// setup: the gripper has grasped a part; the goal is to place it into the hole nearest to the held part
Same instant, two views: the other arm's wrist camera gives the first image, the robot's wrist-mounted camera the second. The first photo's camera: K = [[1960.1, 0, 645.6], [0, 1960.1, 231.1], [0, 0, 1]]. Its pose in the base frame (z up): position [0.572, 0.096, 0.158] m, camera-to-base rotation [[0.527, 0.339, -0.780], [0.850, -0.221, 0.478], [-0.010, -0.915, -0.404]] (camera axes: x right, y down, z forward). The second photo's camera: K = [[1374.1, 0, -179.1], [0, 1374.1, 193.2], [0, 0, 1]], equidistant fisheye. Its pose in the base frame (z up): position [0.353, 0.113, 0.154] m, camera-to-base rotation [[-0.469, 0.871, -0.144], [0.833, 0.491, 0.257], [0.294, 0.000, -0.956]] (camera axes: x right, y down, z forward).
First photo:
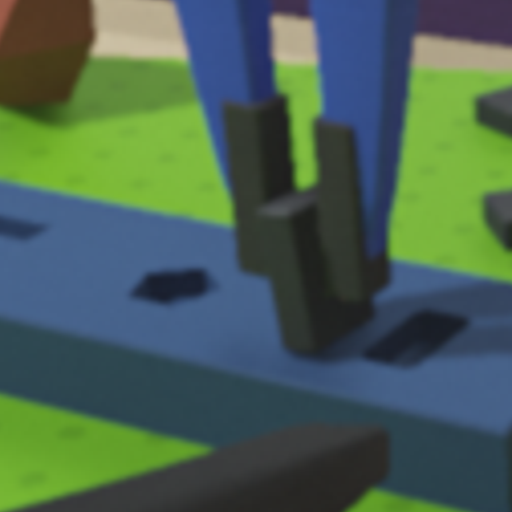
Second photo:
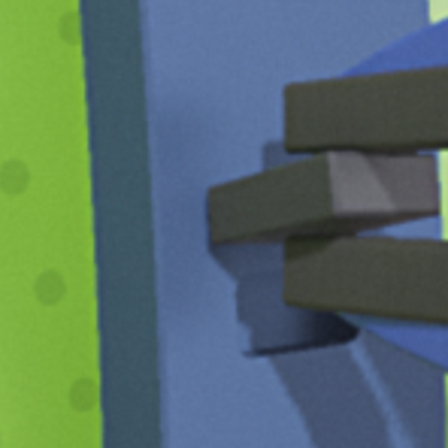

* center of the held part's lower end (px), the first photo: [331, 335]
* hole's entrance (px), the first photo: [416, 338]
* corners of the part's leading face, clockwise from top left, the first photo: [287, 351], [345, 317], [373, 319], [315, 354]
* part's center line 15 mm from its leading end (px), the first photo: [313, 246]
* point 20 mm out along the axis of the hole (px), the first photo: [409, 223]
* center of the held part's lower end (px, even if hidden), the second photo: [260, 215]
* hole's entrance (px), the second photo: [300, 309]
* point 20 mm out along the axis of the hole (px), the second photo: [405, 321]
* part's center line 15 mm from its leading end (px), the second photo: [340, 196]
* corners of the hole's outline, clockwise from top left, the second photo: [234, 274], [359, 260], [361, 341], [237, 360]
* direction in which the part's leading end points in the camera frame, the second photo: [-0.33, 0.16, 0.93]
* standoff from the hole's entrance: 1 mm
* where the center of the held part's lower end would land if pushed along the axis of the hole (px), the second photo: [256, 215]
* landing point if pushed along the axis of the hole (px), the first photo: [331, 340]

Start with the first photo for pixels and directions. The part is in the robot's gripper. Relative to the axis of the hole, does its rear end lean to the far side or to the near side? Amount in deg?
7° to the far side

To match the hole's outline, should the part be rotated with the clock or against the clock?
against

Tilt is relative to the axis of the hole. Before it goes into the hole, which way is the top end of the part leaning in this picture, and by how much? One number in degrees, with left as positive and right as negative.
6°
